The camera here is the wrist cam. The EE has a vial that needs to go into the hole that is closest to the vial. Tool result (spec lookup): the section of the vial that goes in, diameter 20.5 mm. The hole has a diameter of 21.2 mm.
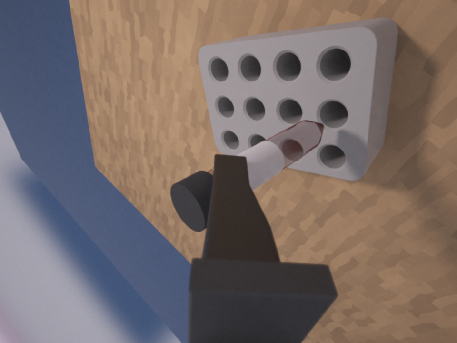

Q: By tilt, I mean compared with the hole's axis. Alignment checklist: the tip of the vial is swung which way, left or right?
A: right

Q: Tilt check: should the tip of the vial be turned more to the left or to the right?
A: left

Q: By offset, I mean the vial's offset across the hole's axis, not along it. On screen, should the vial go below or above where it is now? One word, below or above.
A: above
